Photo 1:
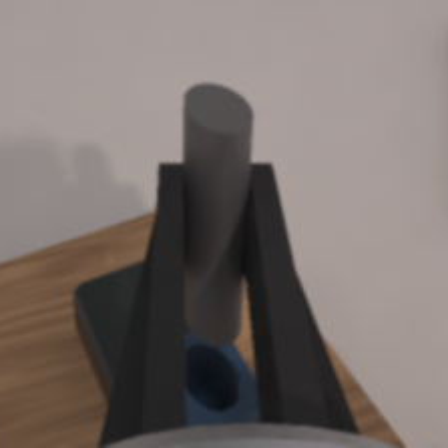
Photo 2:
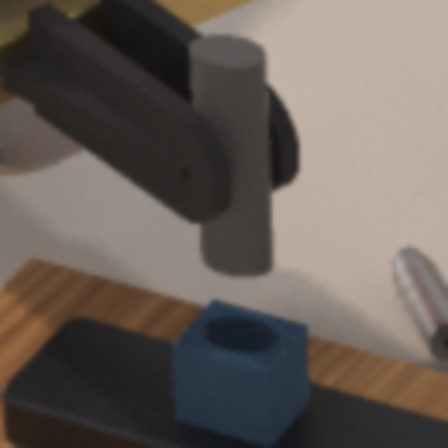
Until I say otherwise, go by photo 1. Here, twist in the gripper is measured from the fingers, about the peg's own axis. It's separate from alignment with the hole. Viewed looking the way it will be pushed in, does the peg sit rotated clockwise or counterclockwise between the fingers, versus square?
counterclockwise
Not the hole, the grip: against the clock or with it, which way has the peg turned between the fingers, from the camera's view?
against
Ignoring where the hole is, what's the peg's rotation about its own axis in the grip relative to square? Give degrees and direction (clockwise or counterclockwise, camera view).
25.4° counterclockwise
